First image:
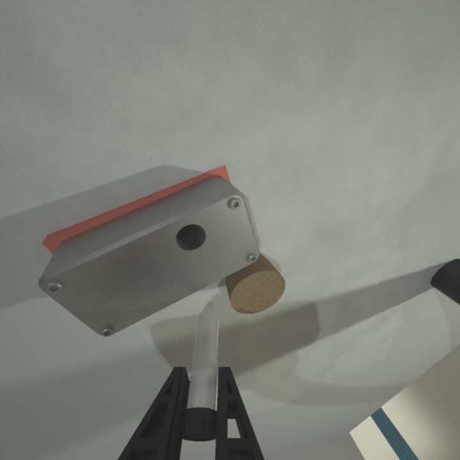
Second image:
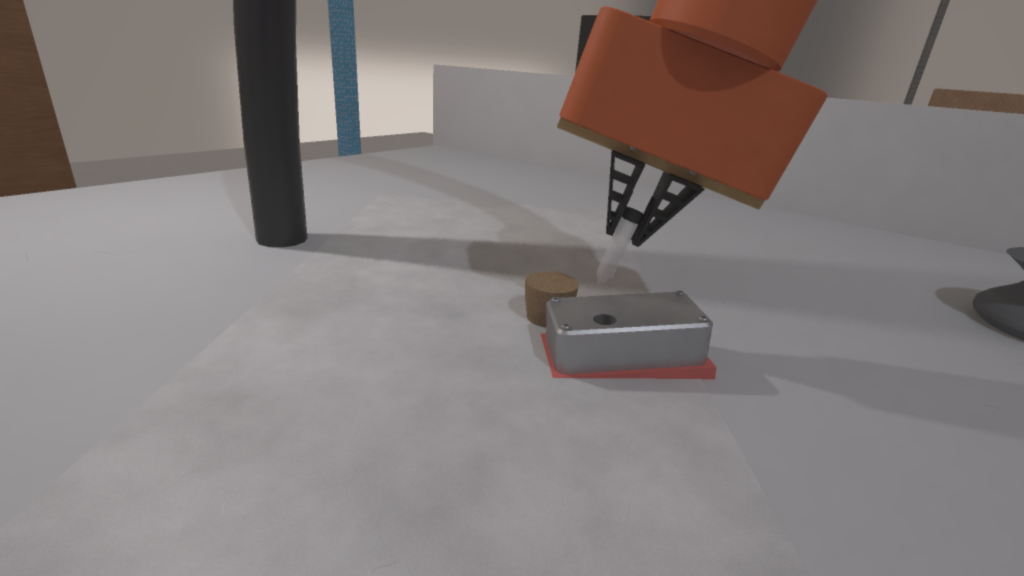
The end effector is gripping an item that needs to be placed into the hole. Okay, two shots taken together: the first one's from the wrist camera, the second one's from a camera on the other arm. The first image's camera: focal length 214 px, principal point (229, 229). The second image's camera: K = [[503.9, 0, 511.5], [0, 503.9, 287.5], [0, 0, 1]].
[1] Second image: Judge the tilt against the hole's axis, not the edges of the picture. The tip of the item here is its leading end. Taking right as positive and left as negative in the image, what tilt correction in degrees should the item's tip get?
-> 21°
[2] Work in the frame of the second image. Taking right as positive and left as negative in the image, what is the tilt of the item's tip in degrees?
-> -21°
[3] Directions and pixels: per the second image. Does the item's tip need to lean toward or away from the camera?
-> It needs to lean away from the camera.
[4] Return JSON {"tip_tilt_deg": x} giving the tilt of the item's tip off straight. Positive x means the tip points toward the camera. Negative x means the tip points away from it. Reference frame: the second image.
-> {"tip_tilt_deg": 5}
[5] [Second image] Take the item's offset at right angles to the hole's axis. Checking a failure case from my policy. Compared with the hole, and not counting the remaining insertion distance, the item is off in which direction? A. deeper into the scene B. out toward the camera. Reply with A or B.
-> A
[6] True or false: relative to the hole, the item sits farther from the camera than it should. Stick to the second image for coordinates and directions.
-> True
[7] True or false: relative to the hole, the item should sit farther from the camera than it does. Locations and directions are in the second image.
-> False
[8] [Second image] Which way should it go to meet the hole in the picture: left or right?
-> Right
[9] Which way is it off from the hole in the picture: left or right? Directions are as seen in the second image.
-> Left
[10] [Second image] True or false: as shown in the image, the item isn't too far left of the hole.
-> False
